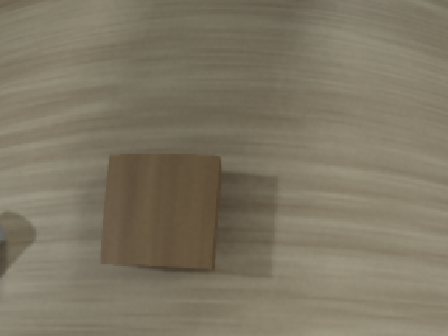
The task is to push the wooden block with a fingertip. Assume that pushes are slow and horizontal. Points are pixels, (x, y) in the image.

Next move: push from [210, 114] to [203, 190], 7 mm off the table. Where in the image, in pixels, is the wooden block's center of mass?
[163, 213]

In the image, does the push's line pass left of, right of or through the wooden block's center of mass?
Right of it

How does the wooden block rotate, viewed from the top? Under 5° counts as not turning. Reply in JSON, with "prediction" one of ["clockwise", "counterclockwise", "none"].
{"prediction": "clockwise"}
